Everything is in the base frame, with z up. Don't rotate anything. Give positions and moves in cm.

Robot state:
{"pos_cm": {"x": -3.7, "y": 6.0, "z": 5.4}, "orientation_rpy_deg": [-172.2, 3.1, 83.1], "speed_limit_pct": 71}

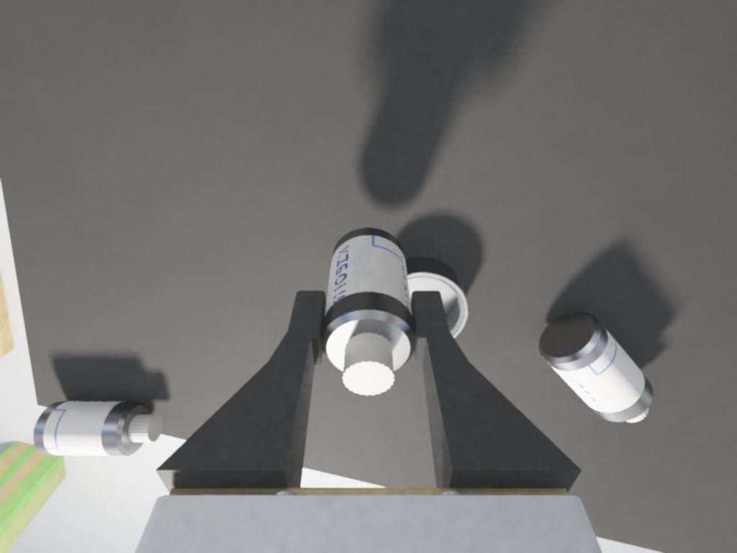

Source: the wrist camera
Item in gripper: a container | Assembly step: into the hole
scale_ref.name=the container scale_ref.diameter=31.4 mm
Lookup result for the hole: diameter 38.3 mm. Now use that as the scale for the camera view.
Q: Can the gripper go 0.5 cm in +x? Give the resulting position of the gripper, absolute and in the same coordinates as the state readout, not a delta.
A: {"x": -3.2, "y": 6.0, "z": 5.4}
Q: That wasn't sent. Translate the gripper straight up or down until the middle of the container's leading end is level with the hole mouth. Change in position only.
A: {"x": 0.0, "y": 0.0, "z": -0.4}
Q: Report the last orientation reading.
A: [-172.2, 3.1, 83.1]
